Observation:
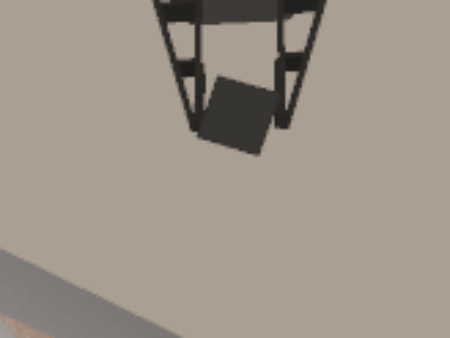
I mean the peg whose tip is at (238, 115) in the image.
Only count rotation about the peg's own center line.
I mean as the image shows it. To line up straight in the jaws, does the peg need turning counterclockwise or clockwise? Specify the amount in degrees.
19 degrees counterclockwise

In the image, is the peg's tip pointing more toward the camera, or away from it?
toward

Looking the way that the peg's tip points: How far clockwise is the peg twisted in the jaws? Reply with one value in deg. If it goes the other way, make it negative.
-19
